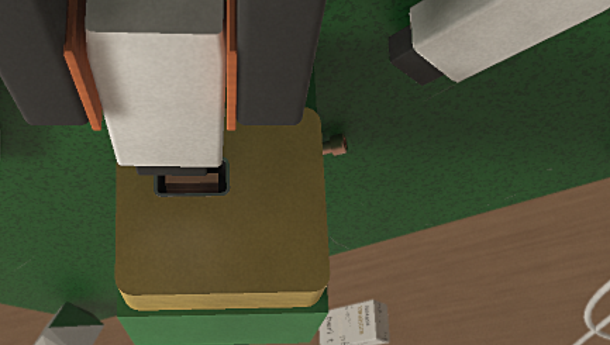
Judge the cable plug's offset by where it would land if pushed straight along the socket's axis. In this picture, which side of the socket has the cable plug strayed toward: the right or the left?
It has strayed toward the left.
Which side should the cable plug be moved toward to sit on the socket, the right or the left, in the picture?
right
